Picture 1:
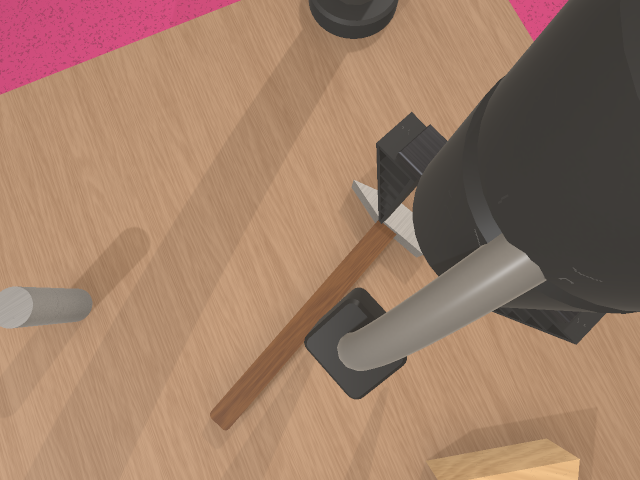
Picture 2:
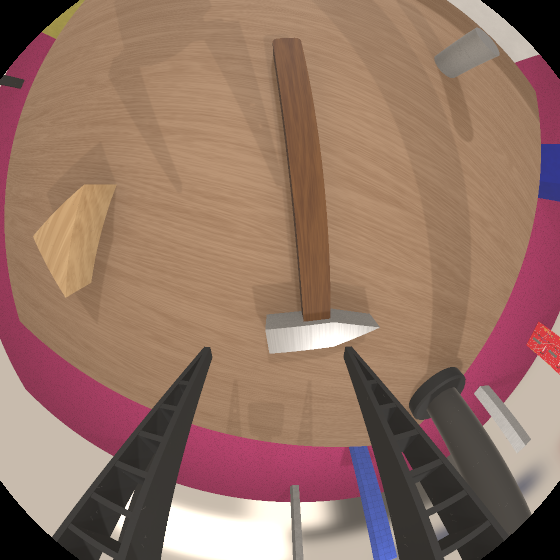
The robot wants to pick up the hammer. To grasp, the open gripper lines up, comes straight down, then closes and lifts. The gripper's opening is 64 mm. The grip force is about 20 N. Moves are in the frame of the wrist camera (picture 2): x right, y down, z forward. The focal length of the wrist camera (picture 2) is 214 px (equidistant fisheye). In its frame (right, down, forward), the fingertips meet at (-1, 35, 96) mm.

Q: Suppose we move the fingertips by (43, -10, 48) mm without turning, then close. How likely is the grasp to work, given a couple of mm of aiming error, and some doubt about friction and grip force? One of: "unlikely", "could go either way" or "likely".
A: unlikely
